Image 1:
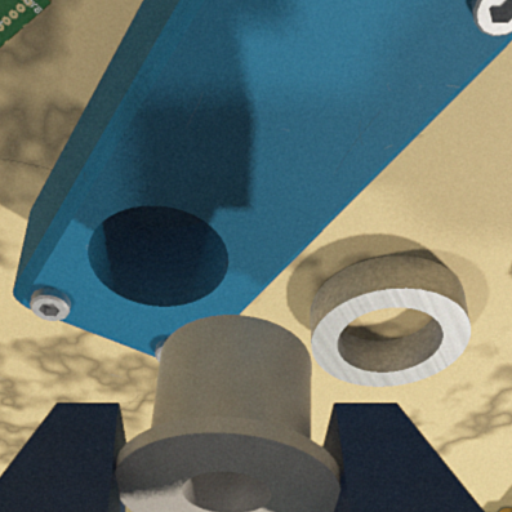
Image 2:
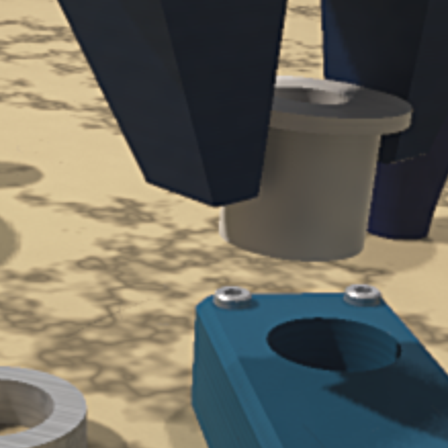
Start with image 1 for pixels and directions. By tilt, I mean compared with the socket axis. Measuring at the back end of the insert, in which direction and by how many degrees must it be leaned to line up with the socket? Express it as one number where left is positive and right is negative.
-2.3°
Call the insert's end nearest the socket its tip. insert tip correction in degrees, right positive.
-2.3
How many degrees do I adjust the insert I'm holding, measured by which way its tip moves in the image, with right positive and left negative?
-2.3°
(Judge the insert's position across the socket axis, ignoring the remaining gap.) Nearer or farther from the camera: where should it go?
farther
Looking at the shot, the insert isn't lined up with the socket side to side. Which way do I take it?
Left
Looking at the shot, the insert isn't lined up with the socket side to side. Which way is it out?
Right
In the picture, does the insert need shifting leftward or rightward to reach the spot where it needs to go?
It needs shifting leftward.
